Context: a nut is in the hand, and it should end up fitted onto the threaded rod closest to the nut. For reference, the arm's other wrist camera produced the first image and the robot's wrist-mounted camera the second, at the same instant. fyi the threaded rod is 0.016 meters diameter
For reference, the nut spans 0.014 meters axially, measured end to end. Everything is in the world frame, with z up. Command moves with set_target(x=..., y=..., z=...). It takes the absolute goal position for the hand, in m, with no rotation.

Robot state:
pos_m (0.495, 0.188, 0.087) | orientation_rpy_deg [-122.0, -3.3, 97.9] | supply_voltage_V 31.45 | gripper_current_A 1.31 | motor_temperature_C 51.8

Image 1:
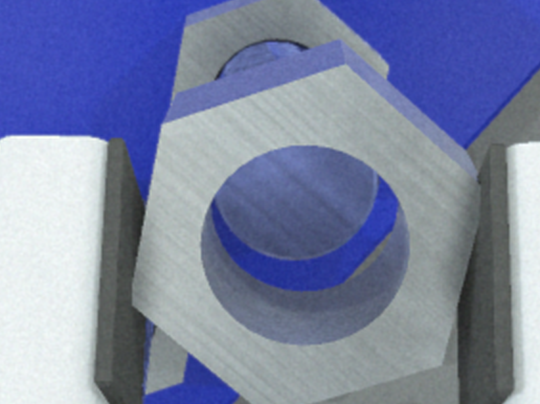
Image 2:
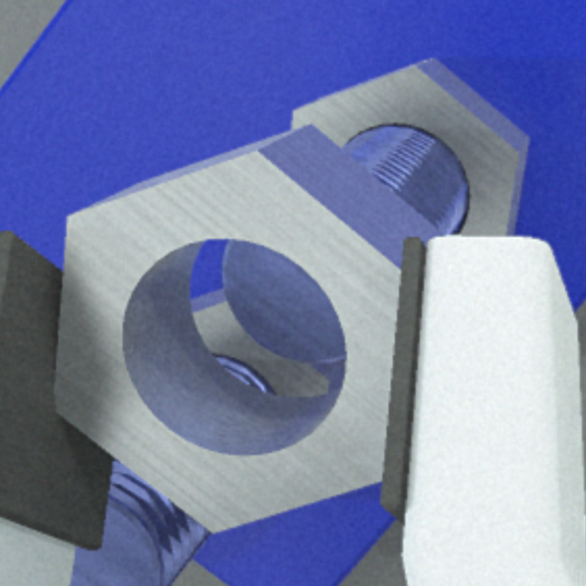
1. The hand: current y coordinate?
0.188 m
